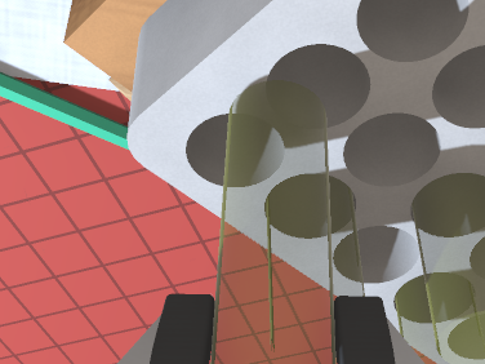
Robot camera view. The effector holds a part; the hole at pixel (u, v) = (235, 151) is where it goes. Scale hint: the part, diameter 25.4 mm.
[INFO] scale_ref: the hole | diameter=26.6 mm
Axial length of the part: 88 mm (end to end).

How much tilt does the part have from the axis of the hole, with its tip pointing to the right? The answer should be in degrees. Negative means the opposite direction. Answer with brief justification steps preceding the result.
Tip at (277, 117)
50 mm back along its center line: (275, 262)
If it were straight, that would be at (284, 262)
The difference has a component of 9.0 px to the left
At about 4.49 px/mm, that's 9.0 / 4.49 = 2.0 mm
Its back end leans asin(2.0 / 50) = 2° that way, so its tip points to the right
Answer: 2
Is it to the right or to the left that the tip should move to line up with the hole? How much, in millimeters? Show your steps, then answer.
Tip at (277, 117), hole at (235, 151)
Gap along the axis ≈ 1.7 mm
Pushed straight in, it lands at (277, 113)
Its miss has a component of 43.0 px to the right
Scale that way ≈ 3.78 px/mm
Offset = 43.0 / 3.78 = 11.4 mm
Answer: 11.4 mm left
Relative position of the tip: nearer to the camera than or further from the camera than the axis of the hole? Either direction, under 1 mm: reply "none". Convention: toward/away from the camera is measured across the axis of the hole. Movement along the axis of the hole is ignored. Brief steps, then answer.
Tip at (277, 117), hole at (235, 151)
Gap along the axis ≈ 1.7 mm
Pushed straight in, it lands at (277, 113)
Its miss has a component of 37.6 px nearer to the camera
Scale that way ≈ 2.9 px/mm
Offset = 37.6 / 2.9 = 13.0 mm
Answer: nearer
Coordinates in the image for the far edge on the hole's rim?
(236, 187)
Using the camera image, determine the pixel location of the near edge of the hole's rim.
(233, 113)
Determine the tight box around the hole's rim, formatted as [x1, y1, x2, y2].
[185, 113, 284, 187]
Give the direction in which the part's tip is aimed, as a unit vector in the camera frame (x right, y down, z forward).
[0.00, -0.75, 0.66]
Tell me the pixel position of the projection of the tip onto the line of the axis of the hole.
(235, 155)
